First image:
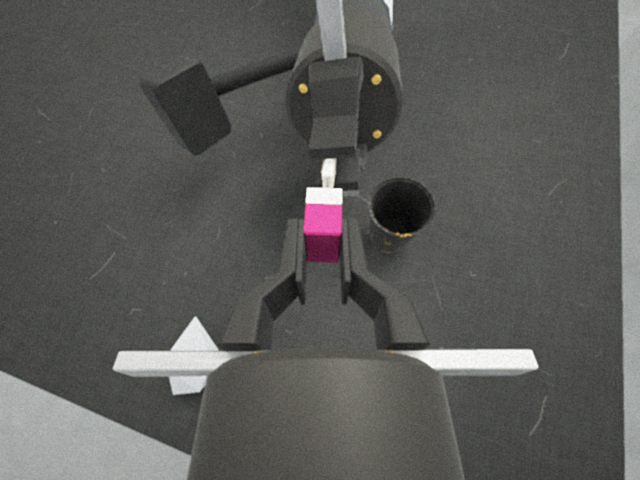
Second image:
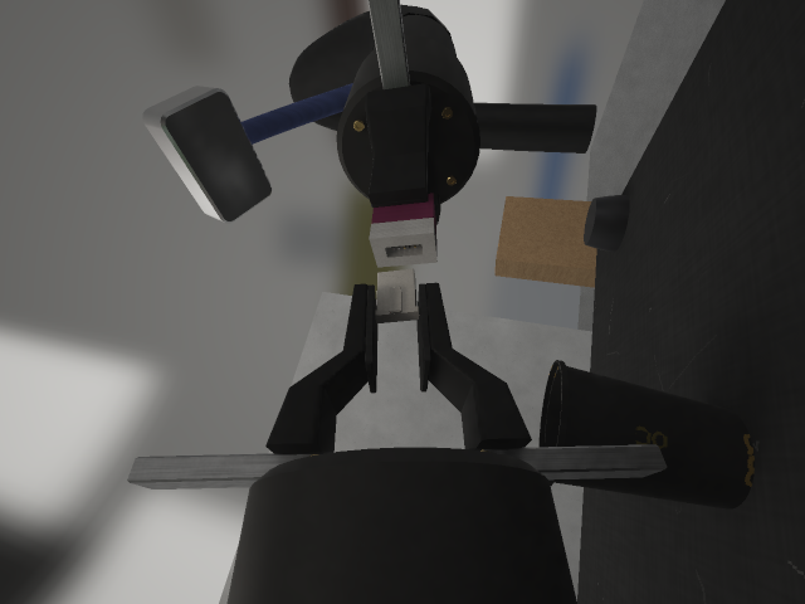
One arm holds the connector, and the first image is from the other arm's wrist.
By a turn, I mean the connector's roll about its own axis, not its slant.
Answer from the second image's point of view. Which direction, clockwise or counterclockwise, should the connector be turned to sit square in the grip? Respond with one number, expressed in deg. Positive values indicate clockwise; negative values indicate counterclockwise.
8
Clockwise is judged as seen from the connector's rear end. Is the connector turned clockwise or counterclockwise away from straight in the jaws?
counterclockwise
